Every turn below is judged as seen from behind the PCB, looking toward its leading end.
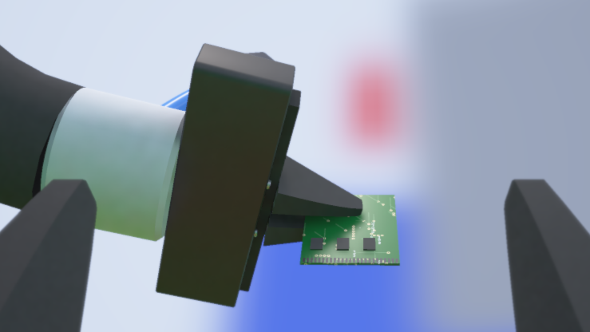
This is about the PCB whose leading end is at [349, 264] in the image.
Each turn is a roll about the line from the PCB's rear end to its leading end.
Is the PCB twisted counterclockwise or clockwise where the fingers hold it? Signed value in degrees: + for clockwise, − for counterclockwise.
16.6

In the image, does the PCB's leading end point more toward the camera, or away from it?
Toward
